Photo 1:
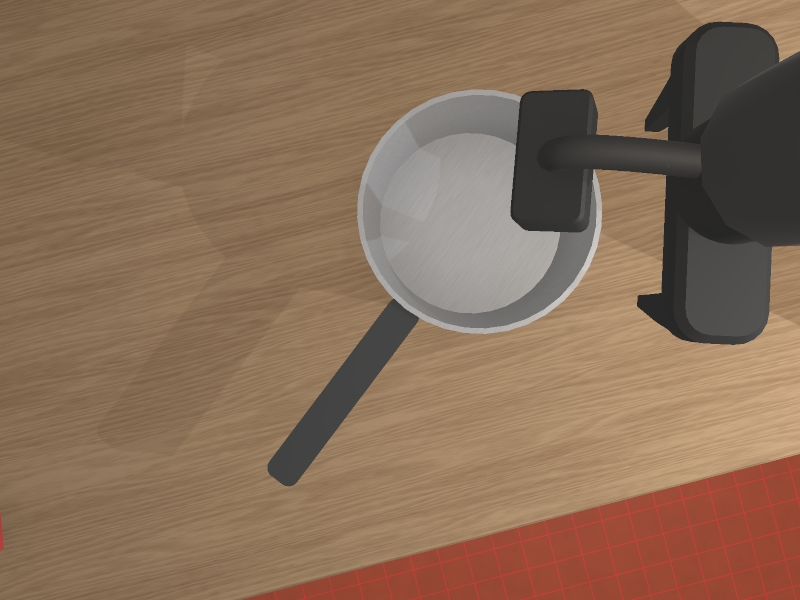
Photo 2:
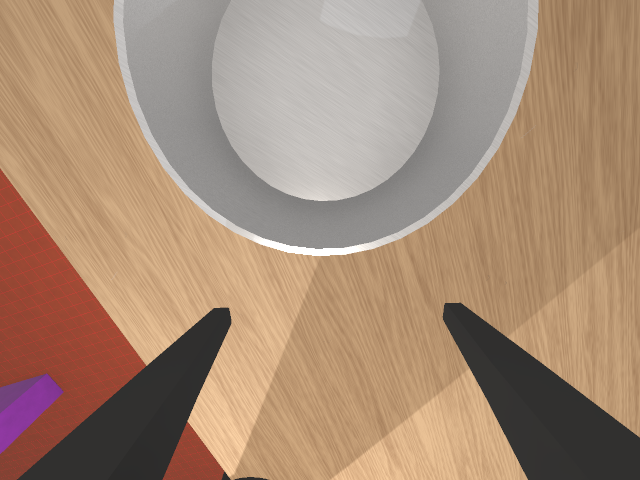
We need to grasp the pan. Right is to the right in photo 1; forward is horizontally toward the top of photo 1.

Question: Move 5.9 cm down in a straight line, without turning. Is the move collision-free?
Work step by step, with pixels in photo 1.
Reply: Path of the gripper's tip: (648, 213) to (618, 225)
Height above the table: 7.2 cm to 1.3 cm
Nothing is in the way.
Answer: Yes
